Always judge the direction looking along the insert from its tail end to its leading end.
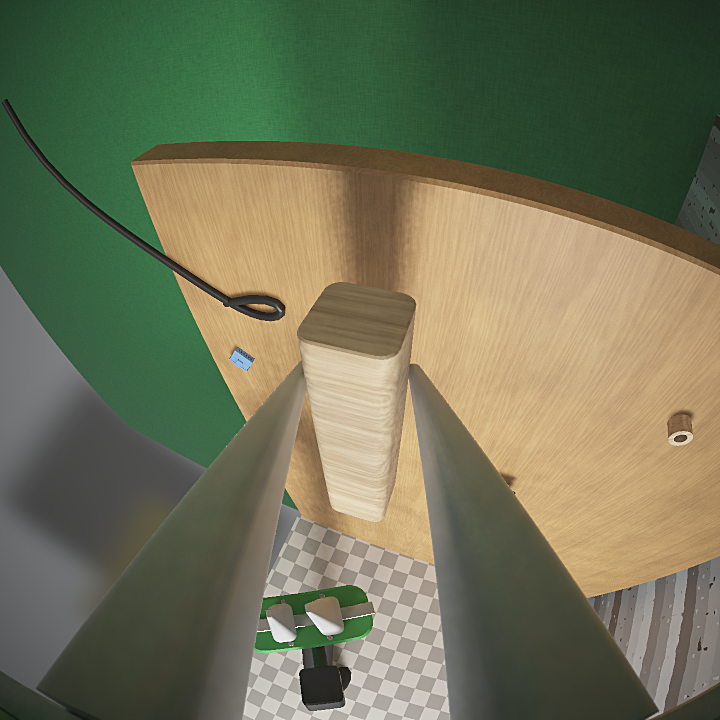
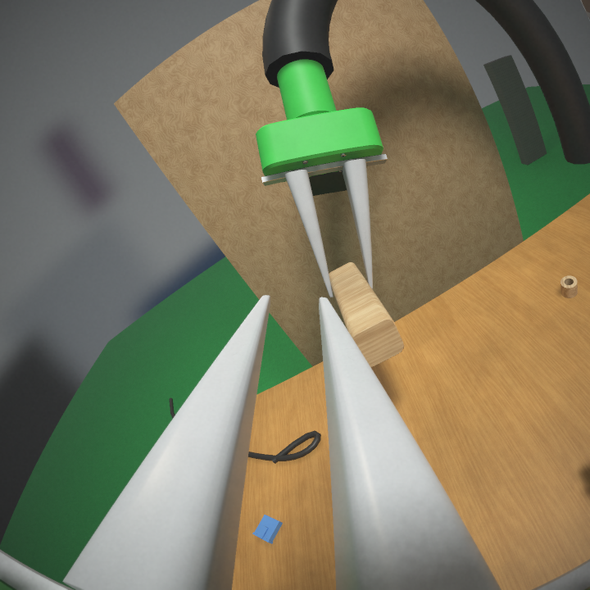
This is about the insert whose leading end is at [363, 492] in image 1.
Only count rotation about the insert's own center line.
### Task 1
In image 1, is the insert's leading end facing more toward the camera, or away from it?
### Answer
away
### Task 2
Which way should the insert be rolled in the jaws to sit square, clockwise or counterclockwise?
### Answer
counterclockwise
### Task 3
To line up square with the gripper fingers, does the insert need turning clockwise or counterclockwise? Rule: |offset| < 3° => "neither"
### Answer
counterclockwise
